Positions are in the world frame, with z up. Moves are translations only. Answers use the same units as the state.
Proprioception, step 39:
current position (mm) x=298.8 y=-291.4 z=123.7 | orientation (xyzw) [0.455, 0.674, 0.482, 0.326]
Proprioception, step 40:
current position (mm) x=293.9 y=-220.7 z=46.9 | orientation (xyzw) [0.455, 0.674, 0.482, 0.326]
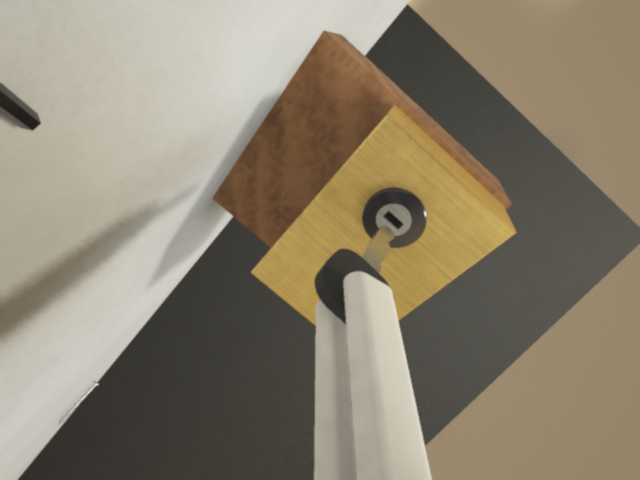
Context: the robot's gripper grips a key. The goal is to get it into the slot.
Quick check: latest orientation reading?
[0.455, 0.674, 0.482, 0.326]
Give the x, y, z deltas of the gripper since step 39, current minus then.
x=-4.9 y=70.7 z=-76.8
